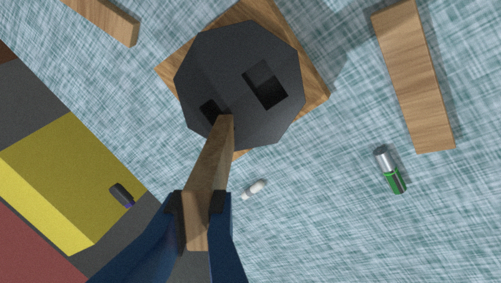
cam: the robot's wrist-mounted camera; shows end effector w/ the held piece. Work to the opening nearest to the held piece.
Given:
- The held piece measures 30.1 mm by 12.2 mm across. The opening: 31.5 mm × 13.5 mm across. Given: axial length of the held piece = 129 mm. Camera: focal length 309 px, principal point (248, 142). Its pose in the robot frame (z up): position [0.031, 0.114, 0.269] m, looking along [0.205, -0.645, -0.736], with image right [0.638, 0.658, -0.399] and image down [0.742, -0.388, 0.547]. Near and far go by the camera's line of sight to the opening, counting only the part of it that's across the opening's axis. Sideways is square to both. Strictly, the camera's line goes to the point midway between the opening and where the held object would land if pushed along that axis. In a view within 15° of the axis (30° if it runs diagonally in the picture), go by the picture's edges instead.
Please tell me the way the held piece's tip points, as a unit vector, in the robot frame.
[-0.04, -0.46, -0.89]

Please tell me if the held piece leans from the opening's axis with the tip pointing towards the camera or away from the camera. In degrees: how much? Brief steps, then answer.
If it were straight, the held piece would be seen about 18° from end-on
It's seen about 18° from end-on
Its tail end leans 18 - 18 = 0°
Final answer: 0°

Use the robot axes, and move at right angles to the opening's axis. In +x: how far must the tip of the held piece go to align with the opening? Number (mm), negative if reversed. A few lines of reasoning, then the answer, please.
Move right ≈ -10.9 mm, along [0.87, 0.42, -0.26]
Move away from the camera ≈ -7.5 mm, along [0.49, -0.78, 0.39]
x: -10.9 × 0.87 + -7.5 × 0.49 = -13.2 mm
Final answer: -13.2

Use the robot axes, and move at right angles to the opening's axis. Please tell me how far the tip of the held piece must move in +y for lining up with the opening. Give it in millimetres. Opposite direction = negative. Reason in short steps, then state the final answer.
Move right ≈ -10.9 mm, along [0.87, 0.42, -0.26]
Move away from the camera ≈ -7.5 mm, along [0.49, -0.78, 0.39]
y: -10.9 × 0.42 + -7.5 × -0.78 = 1.3 mm
Final answer: 1.3

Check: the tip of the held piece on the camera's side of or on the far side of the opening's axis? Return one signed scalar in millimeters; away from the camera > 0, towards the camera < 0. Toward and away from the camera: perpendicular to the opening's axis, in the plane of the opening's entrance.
7.5

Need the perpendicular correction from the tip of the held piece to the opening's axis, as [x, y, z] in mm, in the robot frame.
[-13.1, 1.3, -0.1]

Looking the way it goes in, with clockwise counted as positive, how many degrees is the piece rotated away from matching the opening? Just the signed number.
+34

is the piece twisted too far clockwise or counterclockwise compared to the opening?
clockwise

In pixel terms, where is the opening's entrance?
(217, 118)

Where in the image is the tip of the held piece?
(226, 132)

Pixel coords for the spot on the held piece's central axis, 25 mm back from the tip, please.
(223, 142)

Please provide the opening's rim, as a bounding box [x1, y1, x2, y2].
[198, 98, 235, 138]

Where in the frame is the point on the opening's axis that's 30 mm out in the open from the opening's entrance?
(212, 129)

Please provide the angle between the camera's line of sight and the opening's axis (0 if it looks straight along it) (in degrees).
17°

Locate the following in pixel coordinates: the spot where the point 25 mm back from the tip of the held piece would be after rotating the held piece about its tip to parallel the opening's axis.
(223, 142)

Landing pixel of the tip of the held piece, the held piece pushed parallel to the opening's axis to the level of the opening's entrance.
(226, 131)
